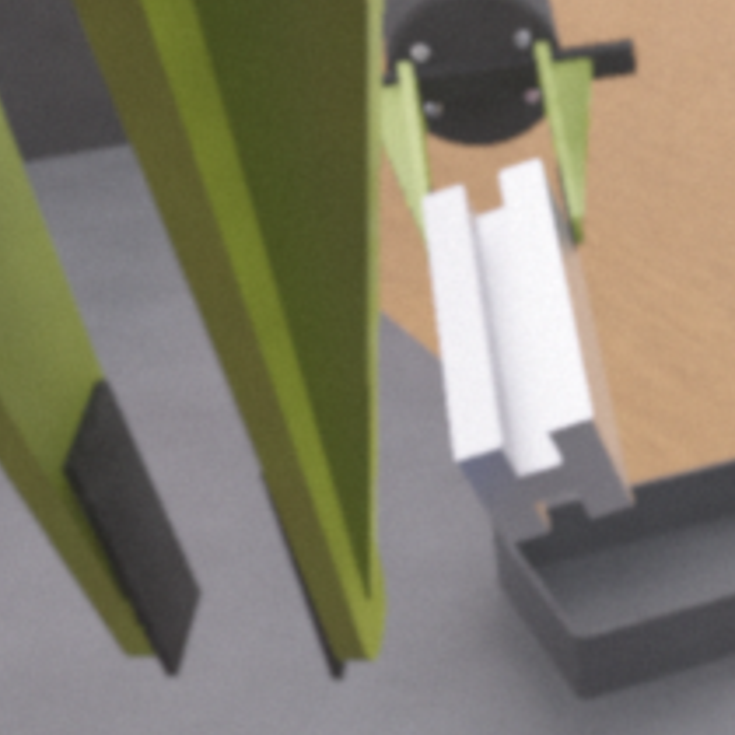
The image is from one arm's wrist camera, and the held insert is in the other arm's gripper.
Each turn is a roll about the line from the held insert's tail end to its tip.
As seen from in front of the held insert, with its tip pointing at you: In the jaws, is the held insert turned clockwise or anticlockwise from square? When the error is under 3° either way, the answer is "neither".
anticlockwise
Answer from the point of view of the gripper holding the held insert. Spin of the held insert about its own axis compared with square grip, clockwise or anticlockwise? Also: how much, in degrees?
12° clockwise
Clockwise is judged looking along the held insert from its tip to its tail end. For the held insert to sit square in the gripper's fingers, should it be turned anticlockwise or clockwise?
clockwise
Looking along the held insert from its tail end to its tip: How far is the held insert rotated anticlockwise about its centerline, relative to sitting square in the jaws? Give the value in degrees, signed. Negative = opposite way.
-12
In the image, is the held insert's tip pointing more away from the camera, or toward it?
toward
